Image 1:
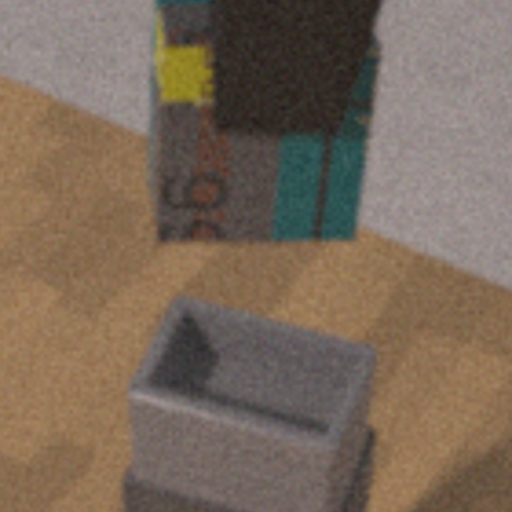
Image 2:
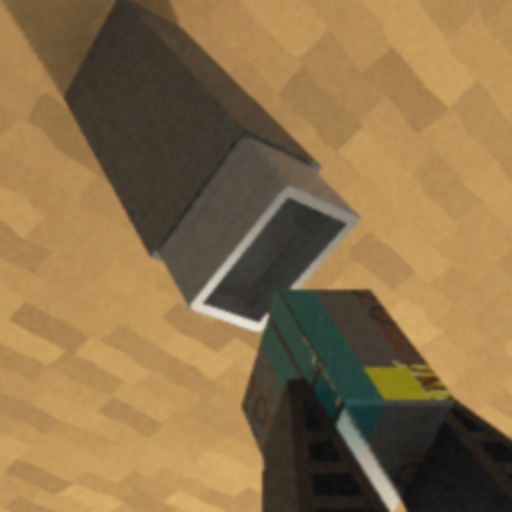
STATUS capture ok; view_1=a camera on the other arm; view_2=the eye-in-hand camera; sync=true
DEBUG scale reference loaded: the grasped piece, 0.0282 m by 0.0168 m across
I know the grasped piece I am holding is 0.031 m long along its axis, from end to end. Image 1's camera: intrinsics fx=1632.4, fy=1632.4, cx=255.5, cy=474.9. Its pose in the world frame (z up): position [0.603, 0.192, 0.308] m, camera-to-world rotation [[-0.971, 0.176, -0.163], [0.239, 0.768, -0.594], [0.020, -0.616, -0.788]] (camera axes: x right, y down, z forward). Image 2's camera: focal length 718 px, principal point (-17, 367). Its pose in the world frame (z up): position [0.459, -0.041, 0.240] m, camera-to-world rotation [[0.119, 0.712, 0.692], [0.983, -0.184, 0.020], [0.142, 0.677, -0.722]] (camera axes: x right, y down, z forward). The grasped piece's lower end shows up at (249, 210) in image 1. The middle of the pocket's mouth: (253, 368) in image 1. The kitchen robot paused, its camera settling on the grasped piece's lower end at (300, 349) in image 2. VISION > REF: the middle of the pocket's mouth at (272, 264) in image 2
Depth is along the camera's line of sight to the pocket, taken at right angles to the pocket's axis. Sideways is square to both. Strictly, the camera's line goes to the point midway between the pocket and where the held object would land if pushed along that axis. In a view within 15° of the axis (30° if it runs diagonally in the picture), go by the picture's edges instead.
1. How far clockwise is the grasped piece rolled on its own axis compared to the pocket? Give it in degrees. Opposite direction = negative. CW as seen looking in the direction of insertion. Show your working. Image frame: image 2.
Across its leading end, its midline runs from (259, 349) to (340, 349)
Matched to the pocket, that would run from (268, 335) to (331, 363)
So it's rolled about 26° counterclockwise
So: -26
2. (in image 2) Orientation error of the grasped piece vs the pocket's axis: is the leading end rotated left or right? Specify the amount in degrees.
Right, 3°
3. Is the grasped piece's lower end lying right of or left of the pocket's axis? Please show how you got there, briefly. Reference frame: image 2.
Leading end at (300, 349), pocket at (272, 264)
Gap along the axis ≈ 26.8 mm
Pushed straight in, it lands at (243, 268)
Its miss has a component of 25.4 px left
Scale that way ≈ 4.9 px/mm
Offset = 25.4 / 4.9 = 5.2 mm
So: Left
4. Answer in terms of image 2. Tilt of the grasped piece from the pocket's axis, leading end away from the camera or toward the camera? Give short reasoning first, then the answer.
If it were straight, the grasped piece would be seen about 52° from end-on
It's seen about 43° from end-on
Its rear end leans 52 - 43 = 9° toward the camera, so its leading end points away from the camera
So: Away
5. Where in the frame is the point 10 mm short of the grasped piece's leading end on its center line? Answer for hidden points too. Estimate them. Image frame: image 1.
(254, 151)
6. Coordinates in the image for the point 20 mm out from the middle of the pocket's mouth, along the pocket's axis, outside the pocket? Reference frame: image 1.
(256, 276)
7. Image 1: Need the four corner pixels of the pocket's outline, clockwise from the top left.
(185, 306), (359, 352), (325, 434), (145, 384)
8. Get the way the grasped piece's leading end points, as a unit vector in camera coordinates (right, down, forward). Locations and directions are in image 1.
[-0.08, 0.72, 0.68]
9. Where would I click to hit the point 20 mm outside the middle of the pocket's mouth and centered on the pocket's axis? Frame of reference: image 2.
(315, 322)
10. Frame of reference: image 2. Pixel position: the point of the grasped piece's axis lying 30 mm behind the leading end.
(364, 463)
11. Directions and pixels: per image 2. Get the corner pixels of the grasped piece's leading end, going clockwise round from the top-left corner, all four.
(277, 289), (364, 289), (320, 402), (243, 402)
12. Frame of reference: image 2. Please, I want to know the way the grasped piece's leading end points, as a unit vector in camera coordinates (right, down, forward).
[0.00, -0.63, 0.78]
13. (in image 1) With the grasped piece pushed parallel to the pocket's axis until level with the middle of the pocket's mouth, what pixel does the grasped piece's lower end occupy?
(246, 337)
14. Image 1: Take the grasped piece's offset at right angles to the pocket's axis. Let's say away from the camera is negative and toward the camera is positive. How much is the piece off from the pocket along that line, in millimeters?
-6.4 mm
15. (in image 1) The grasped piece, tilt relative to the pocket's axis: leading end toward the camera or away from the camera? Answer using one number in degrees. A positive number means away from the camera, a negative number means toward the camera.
-9
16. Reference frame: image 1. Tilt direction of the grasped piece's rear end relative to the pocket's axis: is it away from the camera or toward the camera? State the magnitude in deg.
Away, 9°
